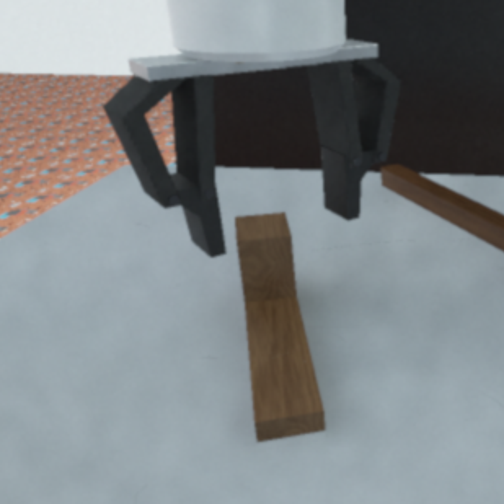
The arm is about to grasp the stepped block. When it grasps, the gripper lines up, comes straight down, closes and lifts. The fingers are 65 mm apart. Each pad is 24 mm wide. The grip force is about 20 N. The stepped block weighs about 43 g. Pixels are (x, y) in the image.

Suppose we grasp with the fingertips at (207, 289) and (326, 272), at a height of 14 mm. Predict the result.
It's held firmly, and lifts cleanly.
